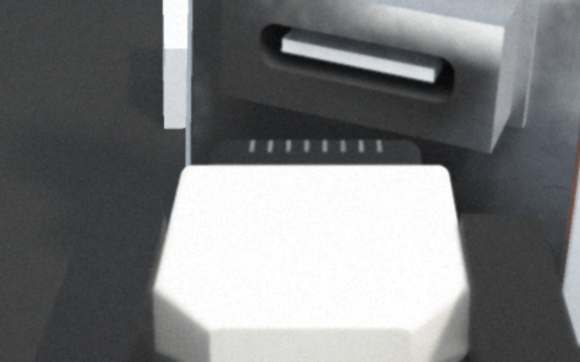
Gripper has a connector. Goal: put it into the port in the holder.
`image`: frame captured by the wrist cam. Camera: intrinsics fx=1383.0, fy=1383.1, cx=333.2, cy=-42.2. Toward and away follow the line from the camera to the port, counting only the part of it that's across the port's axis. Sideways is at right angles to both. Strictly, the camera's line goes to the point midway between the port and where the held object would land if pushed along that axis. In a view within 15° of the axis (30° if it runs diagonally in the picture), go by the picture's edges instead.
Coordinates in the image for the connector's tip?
(316, 160)

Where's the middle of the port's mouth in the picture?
(354, 62)

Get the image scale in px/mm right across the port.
7.3

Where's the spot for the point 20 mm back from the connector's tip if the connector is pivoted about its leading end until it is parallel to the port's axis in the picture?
(258, 240)

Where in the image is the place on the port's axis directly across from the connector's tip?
(325, 100)

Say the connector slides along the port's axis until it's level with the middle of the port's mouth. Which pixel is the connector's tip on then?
(345, 120)

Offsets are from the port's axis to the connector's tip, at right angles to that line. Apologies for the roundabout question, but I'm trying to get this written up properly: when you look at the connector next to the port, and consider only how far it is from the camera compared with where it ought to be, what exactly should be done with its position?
Move it closer to the camera

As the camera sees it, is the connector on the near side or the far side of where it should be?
the far side

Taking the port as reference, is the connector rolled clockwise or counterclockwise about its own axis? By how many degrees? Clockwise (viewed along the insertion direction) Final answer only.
counterclockwise, 3.9°

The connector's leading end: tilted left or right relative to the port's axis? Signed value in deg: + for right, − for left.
-13.8

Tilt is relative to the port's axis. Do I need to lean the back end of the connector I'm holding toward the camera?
No.
